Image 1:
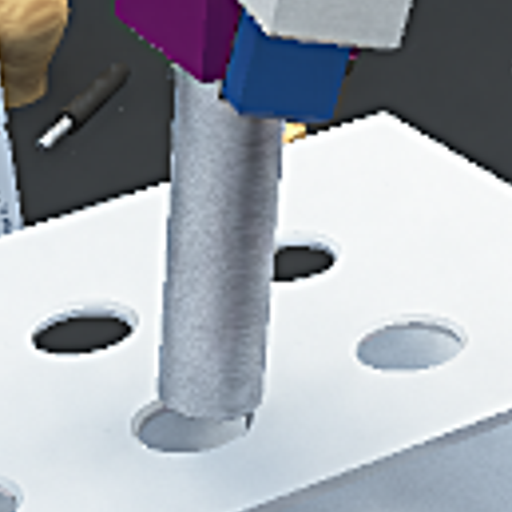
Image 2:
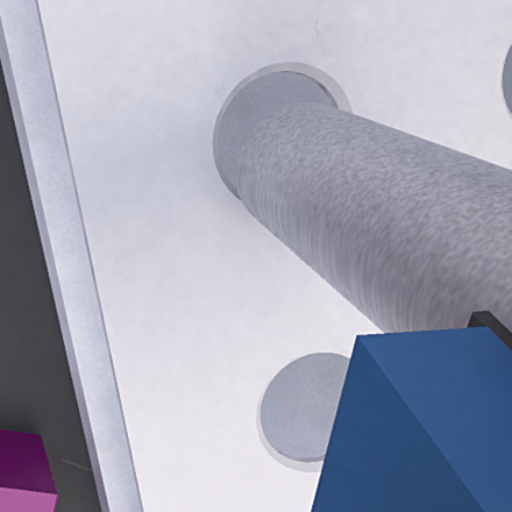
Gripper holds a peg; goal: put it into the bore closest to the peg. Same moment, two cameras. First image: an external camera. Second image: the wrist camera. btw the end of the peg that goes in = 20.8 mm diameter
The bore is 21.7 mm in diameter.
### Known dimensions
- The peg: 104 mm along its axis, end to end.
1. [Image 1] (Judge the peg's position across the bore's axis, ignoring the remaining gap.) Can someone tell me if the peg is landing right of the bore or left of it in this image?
It's landing right of it.

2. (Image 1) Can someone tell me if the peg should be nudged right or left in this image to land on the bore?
It should be nudged left.

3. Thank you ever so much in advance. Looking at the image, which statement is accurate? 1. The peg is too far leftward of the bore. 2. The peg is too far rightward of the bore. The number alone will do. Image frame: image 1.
2

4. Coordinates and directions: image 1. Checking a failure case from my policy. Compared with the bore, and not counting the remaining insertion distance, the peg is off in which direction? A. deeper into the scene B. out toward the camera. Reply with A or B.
A

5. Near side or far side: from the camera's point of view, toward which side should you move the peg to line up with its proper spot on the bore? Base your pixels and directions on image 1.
Near side

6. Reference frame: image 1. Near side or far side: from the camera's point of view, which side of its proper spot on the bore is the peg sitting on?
Far side

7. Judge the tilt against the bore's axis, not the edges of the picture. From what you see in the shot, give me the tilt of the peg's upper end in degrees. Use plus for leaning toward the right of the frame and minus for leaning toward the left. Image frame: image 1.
10°

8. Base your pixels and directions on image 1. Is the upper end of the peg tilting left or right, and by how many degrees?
Right, 10 degrees

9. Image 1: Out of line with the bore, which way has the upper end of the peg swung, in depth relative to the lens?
Toward the lens

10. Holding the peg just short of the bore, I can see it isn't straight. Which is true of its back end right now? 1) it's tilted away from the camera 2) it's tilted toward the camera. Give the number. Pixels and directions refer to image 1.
2

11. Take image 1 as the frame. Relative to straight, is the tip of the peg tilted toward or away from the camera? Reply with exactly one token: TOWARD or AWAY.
AWAY
